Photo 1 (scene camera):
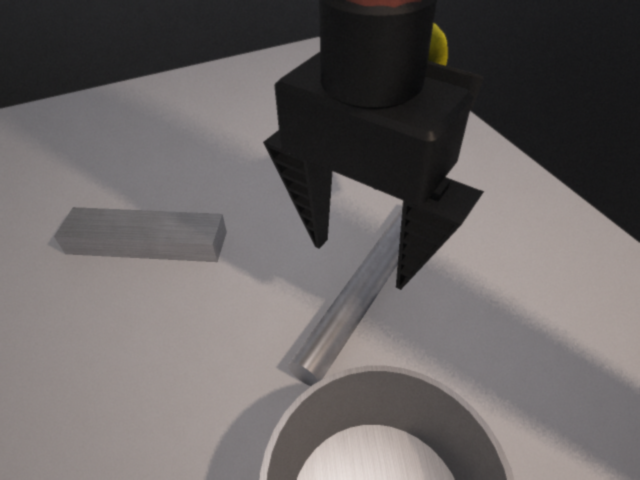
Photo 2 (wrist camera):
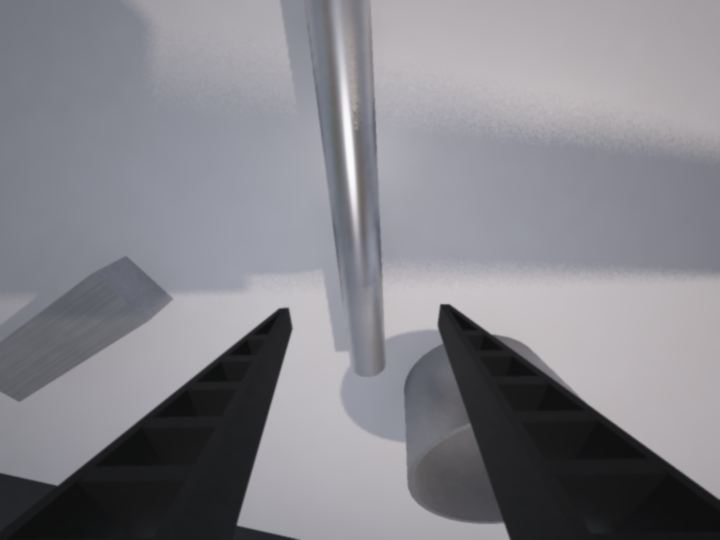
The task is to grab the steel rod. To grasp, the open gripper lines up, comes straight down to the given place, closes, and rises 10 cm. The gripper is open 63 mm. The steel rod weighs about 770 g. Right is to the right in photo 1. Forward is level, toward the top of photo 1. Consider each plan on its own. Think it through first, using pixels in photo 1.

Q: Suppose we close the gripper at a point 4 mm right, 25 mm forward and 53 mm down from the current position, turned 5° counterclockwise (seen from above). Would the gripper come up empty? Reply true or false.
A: Open fingertips: [327, 265] and [395, 295]
Their height above the table: 5 mm
Way in: clear.
The fingers overlap it by 20 mm from their tips.
Width at the pads: 24 mm
Once gripped, the pads press on it head-on.
Weight: about 770 g
Center of mass: [369, 278], 1 mm horizontally from the middle of where it's gripped
The pads can hold that.
Answer: false

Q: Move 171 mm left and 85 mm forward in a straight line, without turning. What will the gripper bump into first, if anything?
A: Path of the gripper's tip: [360, 262] to [150, 187]
Height above the table: 58 mm to 58 mm
Nothing is in the way.
Answer: Nothing

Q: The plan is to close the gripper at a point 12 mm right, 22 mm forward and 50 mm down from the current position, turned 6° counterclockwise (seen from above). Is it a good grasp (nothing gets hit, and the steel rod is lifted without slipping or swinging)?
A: Open fingertips: [336, 266] and [406, 295]
Their height above the table: 9 mm
Way in: clear.
The fingers overlap it by 17 mm from their tips.
Width at the pads: 25 mm
Once gripped, the pads press on it head-on.
Weight: about 770 g
Center of mass: [369, 278], 1 mm horizontally from the middle of where it's gripped
The pads can hold that.
Answer: Yes

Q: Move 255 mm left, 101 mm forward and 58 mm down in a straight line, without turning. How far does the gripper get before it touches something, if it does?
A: Path of the gripper's tip: [360, 262] to [85, 224]
Height above the table: 58 mm to 0 mm
After 169 mm, a finger hits the solid steel bar at [142, 224].
Answer: About 169 mm

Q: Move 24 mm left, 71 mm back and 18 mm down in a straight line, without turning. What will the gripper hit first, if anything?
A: Path of the gripper's tip: [360, 262] to [328, 366]
Height above the table: 58 mm to 40 mm
After 59 mm, a finger hits the pan at [390, 367].
Answer: The pan

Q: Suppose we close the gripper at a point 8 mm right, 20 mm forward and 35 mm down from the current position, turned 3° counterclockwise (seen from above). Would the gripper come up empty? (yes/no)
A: Open fingertips: [333, 256] and [403, 287]
Their height above the table: 23 mm
Way in: clear.
The fingers overlap it by 2 mm from their tips.
They meet a corner or a slope.
That's too steep for friction to hold.
Answer: yes

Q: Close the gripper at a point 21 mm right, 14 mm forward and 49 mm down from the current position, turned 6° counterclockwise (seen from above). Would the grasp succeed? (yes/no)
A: Open fingertips: [347, 273] and [419, 302]
Their height above the table: 10 mm
Way in: clear.
The fingers overlap it by 16 mm from their tips.
Width at the pads: 25 mm
Once gripped, the pads press on it head-on.
Weight: about 770 g
Center of mass: [369, 278], 2 mm horizontally from the middle of where it's gripped
The pads can hold that.
Answer: yes

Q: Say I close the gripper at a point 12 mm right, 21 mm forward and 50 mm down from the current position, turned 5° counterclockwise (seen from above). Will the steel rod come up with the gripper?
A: Open fingertips: [336, 267] and [406, 296]
Their height above the table: 9 mm
Way in: clear.
The fingers overlap it by 17 mm from their tips.
Width at the pads: 25 mm
Once gripped, the pads press on it head-on.
Weight: about 770 g
Center of mass: [369, 278], 1 mm horizontally from the middle of where it's gripped
The pads can hold that.
Answer: Yes.
